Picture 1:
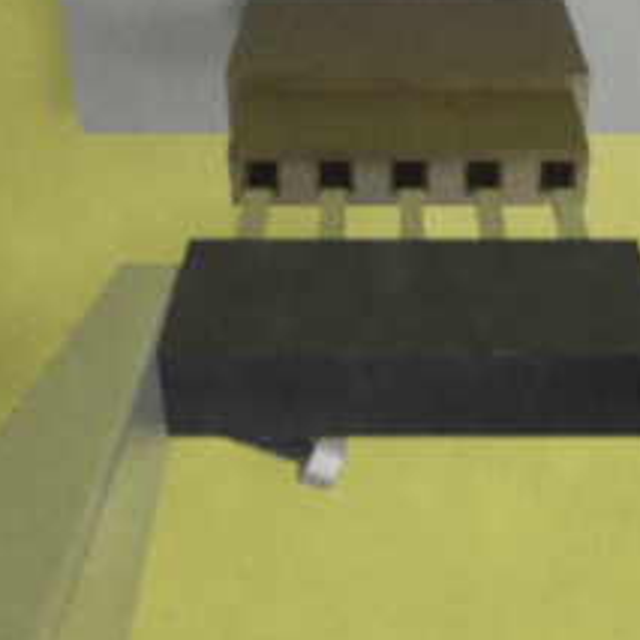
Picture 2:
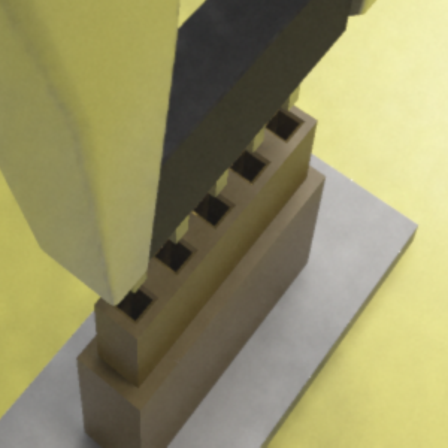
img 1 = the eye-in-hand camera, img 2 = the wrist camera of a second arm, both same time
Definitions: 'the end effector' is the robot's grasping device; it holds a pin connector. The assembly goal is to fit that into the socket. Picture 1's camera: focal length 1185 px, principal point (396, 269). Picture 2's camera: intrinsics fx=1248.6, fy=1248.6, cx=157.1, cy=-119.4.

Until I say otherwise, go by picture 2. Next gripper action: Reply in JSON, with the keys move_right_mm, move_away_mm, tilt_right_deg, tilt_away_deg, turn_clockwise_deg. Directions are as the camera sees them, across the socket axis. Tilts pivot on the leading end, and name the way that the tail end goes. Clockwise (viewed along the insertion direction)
{"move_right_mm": 0.0, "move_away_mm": -0.3, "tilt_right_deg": 0, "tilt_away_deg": 0, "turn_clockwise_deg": 0}

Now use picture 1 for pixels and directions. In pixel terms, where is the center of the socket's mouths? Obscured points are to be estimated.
(408, 178)

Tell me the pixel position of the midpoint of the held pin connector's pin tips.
(411, 199)

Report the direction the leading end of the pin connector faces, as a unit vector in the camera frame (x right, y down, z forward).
[0.00, -0.53, 0.84]

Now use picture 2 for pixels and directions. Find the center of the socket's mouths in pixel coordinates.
(211, 207)

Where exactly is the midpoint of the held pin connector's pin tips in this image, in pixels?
(213, 185)

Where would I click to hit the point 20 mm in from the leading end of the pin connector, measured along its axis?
(220, 99)

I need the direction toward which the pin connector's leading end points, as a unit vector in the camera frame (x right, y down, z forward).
[-0.01, 0.67, 0.74]

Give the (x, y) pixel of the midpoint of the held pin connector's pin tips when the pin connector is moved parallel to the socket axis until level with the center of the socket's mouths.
(211, 205)

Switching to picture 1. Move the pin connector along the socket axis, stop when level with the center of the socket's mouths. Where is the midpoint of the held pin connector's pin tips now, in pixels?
(410, 176)
